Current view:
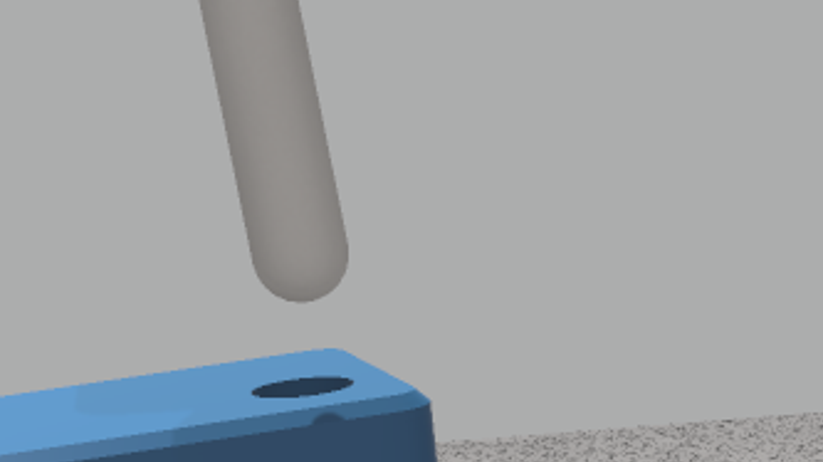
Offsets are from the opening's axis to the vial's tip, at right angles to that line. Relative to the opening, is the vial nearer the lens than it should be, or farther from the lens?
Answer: Nearer
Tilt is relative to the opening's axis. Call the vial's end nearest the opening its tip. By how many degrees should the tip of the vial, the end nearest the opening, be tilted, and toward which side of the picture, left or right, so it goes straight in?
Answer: 5° to the left
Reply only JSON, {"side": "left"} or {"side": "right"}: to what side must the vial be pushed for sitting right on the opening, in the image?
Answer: {"side": "left"}
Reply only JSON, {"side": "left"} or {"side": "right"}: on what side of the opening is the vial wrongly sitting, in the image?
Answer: {"side": "right"}
